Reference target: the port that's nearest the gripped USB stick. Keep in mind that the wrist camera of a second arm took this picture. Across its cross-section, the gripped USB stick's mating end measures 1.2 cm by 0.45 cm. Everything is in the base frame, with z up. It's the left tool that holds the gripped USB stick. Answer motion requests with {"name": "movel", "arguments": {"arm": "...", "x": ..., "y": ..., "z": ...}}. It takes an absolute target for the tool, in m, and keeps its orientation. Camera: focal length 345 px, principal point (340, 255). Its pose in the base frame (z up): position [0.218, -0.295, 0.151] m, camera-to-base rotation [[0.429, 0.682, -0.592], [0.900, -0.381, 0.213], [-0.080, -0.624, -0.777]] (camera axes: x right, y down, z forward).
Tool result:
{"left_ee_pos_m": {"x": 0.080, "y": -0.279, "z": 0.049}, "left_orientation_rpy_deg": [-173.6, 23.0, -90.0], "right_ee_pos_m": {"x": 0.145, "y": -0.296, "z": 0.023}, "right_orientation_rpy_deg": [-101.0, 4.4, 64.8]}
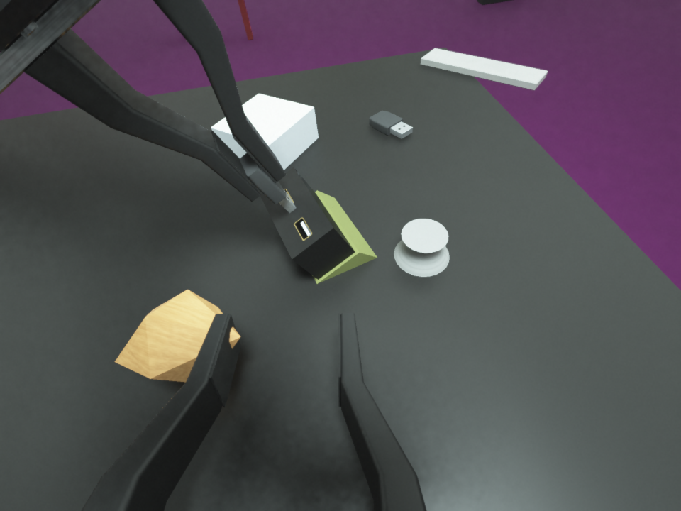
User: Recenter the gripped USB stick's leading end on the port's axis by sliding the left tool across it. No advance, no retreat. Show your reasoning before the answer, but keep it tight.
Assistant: Now at {"x": 0.080, "y": -0.279, "z": 0.049}
Move by {"x": -0.005, "y": 0.000, "z": 0.000}
x: 0.080 - 0.005 = 0.075
y: -0.279 + 0.000 = -0.279
z: 0.049 + 0.000 = 0.049
=> {"name": "movel", "arguments": {"arm": "left", "x": 0.075, "y": -0.279, "z": 0.049}}
